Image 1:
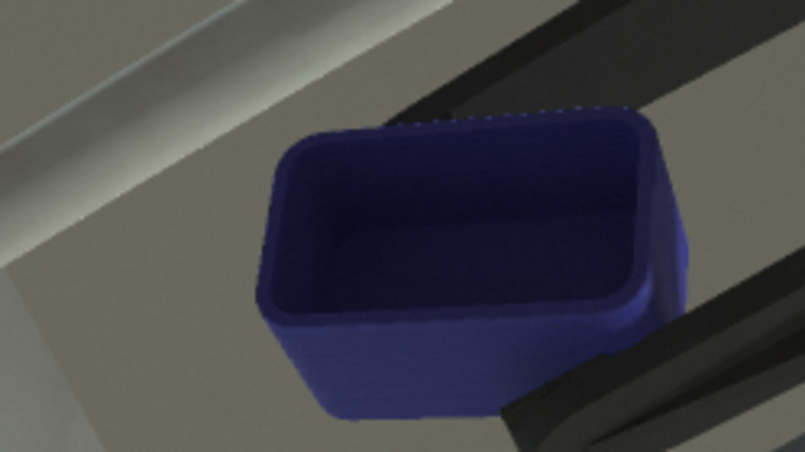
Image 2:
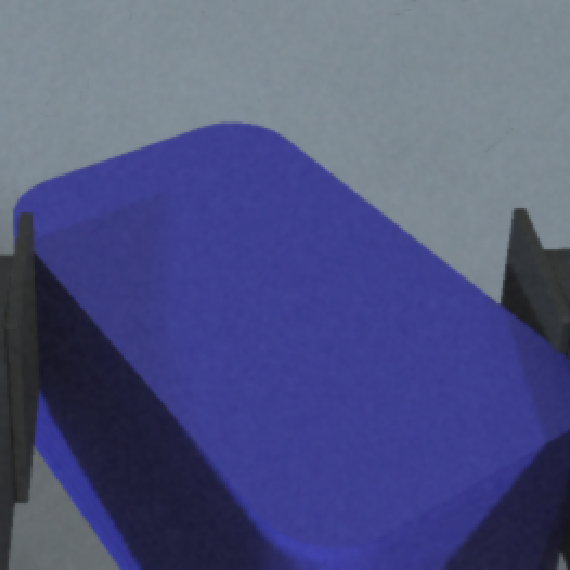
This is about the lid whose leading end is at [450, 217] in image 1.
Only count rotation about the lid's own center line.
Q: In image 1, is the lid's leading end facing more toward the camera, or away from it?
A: Toward
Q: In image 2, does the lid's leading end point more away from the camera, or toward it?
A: Away
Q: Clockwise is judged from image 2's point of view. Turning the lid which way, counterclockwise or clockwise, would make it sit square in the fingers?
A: Clockwise
